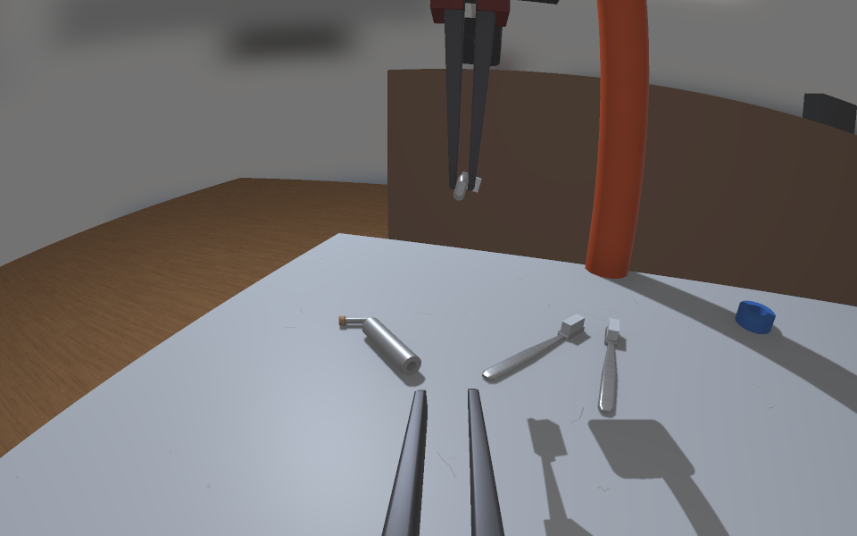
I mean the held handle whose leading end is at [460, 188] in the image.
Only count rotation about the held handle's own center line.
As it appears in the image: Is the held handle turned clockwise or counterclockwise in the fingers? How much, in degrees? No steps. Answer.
13 degrees clockwise

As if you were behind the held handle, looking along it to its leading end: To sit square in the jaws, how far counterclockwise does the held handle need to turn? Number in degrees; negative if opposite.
-13
